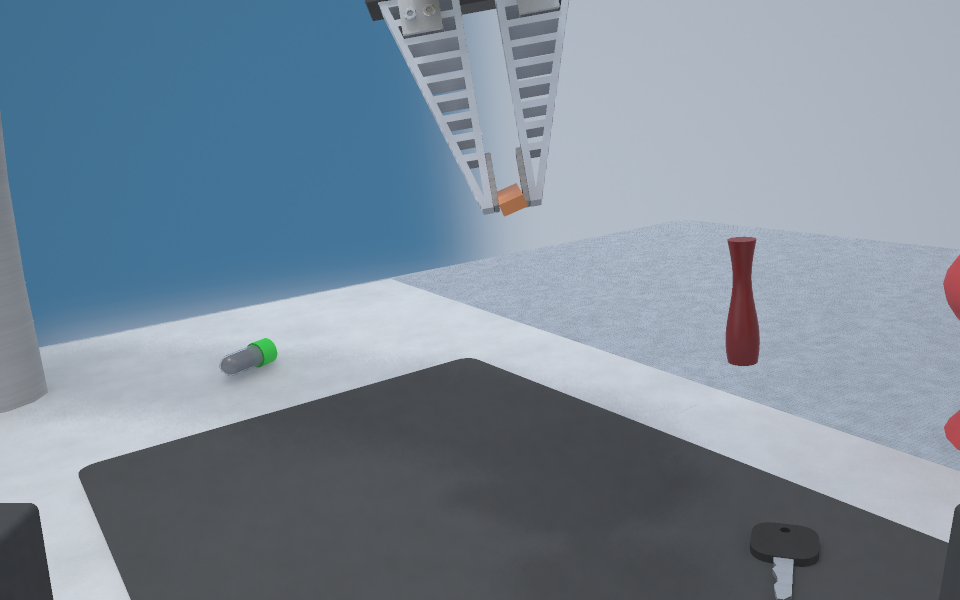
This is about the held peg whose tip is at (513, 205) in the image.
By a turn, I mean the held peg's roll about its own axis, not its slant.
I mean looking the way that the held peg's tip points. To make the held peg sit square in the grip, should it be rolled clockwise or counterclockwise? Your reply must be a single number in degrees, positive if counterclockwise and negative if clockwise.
14.1
